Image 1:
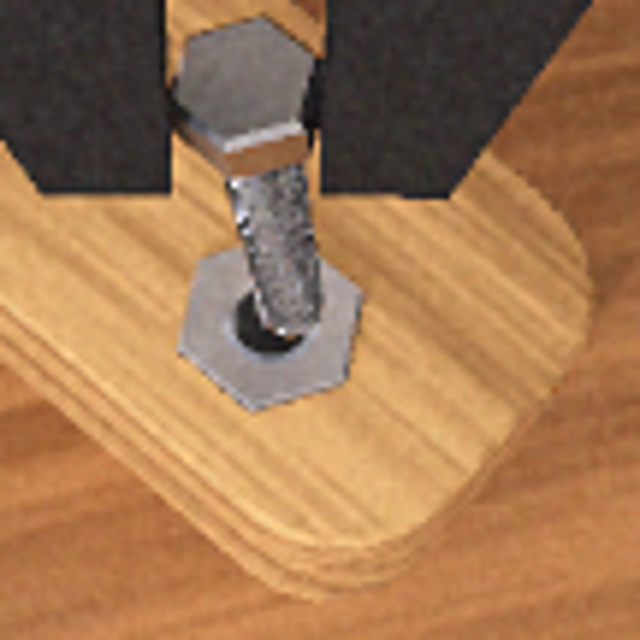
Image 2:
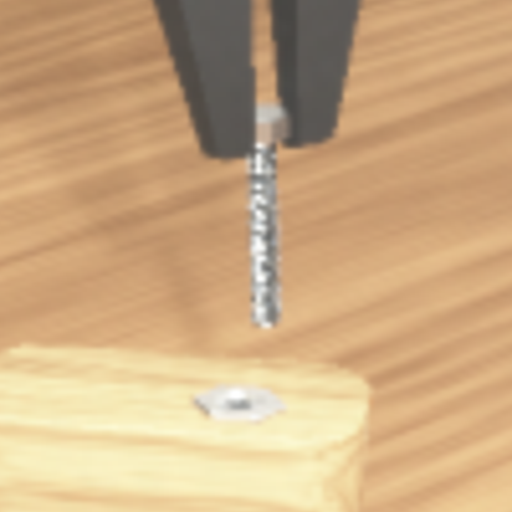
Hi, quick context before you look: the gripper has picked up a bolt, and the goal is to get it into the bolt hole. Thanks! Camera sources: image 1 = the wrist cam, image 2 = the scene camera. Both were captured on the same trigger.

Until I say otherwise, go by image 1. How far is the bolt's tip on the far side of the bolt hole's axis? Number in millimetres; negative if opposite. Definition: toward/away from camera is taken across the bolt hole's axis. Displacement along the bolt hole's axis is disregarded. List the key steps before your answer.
Image 1: tip at (292, 307), bolt hole at (271, 317)
Image 2: tip at (266, 323), bolt hole at (239, 400)
Let g be the gap along the axis, d the offset away from image 1's camera, and s the offset to the right in image 1
s ≈ 1.6 mm
In image 1 it looks 0.8 mm out along the axis: 0.33 g + 0.94 d - 0.02 s = 0.8
In image 2 it looks 12.9 mm out along the axis: 0.94 g + 0.3 d + 0.18 s = 12.9
Solving: g = 14.8 mm, d = -4.3 mm
So: -4.3

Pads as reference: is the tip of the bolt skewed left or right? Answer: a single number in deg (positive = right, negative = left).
6

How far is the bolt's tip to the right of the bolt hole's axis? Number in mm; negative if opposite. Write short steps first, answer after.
Tip at (292, 307), bolt hole at (271, 317)
Gap along the axis ≈ 14.9 mm
Pushed straight in, it lands at (287, 368)
Its miss has a component of 19.3 px right
Scale that way ≈ 12.27 px/mm
Offset = 19.3 / 12.27 = 1.6 mm
So: 1.6

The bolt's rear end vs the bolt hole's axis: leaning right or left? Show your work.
Tip at (292, 307)
30 mm back along its center line: (254, 128)
If it were straight, that would be at (306, 131)
The difference has a component of 52.0 px left
At about 17.72 px/mm, that's 52.0 / 17.72 = 2.9 mm
Its rear end leans asin(2.9 / 30) = 6° that way, so its tip points right
So: Left
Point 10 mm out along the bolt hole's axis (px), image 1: (273, 274)
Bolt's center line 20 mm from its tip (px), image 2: (263, 208)
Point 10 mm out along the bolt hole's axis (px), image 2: (242, 344)
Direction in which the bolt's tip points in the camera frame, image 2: [0.12, 0.85, 0.51]
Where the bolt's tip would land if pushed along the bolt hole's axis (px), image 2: (260, 407)
